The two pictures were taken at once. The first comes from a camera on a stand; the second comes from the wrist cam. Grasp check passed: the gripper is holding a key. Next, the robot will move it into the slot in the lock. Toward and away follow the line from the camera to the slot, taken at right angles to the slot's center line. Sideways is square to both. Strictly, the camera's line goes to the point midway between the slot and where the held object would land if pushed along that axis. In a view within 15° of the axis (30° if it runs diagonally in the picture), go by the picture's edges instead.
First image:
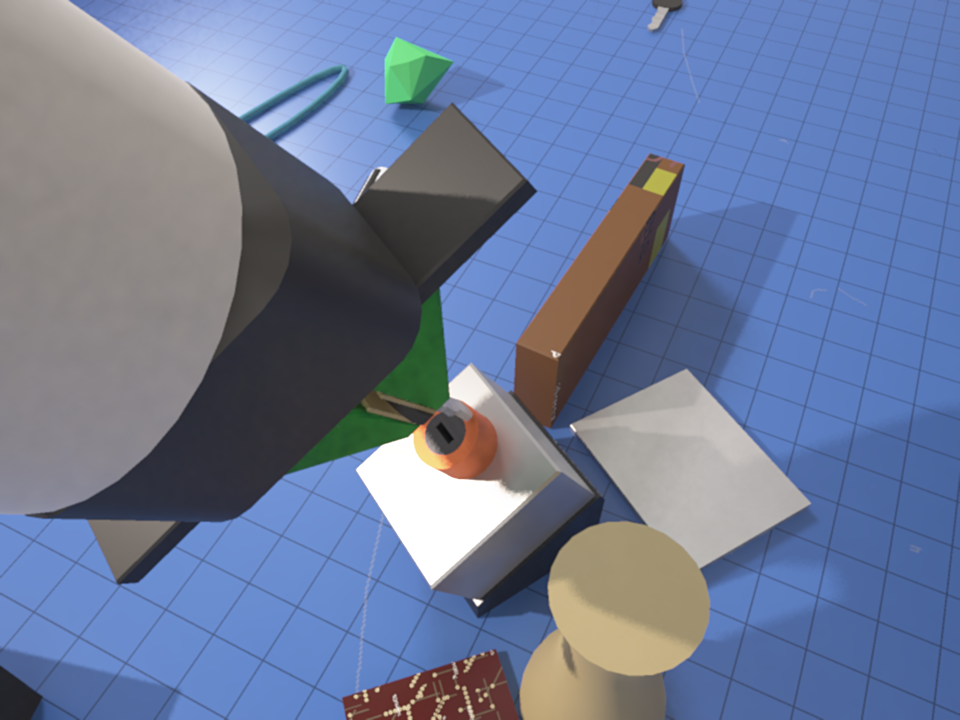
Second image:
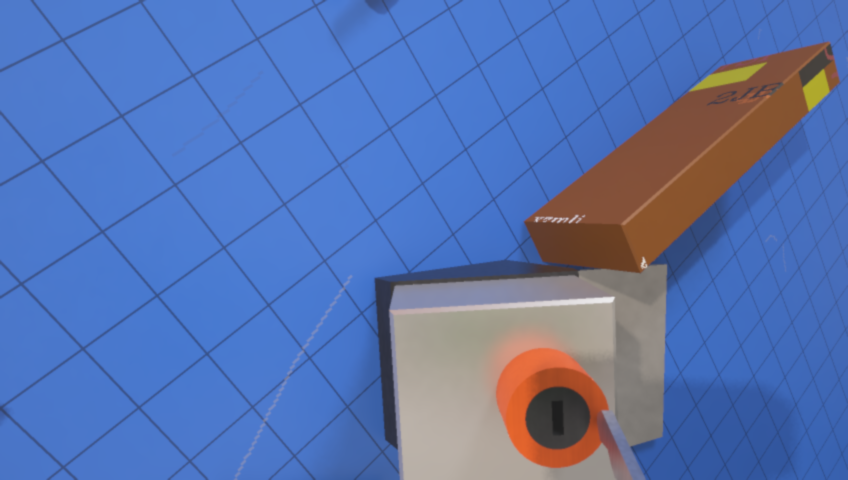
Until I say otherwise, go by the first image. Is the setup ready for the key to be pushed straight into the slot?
Not yet. Tilt the key's rear end 7.2 degrees up in the image and 5.7 degrees farther from the camera, pivoting on its leading end. Turn it 2.1 degrees counterclockwise, as seen from its rear end. Shift the key 8 mm down in the image and 3 mm farther from the camera. Then slide it straight in.
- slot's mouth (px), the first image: x=444, y=433
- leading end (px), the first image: x=467, y=412
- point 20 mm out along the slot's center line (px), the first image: x=409, y=411
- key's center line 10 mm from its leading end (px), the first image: x=452, y=407
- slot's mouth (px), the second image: x=557, y=418
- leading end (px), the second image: x=602, y=418
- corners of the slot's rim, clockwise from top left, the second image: x=551, y=401, x=562, y=400, x=563, y=434, x=552, y=435
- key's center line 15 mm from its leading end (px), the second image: x=623, y=465
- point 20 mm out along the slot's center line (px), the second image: x=588, y=468
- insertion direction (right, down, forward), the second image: [-0.01, -0.09, 1.00]
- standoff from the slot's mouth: 0 mm
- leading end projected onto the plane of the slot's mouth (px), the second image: x=601, y=417
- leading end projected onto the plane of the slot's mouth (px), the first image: x=468, y=413
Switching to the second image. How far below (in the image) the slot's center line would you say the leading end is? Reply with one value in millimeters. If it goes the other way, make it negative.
0
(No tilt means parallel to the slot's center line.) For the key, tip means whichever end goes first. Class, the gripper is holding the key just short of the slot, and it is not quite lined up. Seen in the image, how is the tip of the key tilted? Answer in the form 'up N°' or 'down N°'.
up 7.8°
